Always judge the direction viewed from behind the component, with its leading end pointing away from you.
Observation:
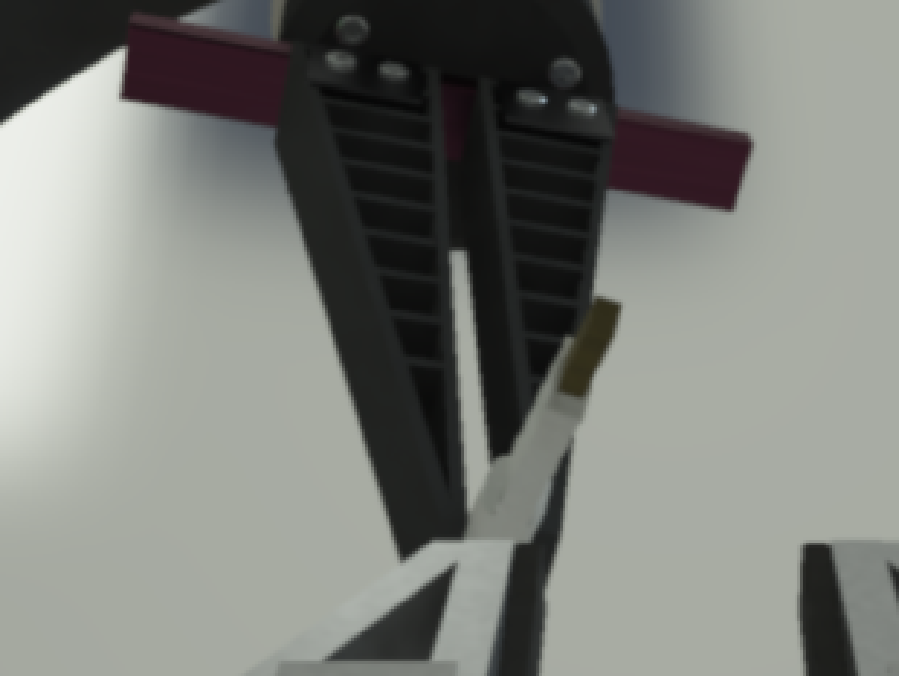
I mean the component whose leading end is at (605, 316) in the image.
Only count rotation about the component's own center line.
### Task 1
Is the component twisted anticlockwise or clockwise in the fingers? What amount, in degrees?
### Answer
anticlockwise, 11°
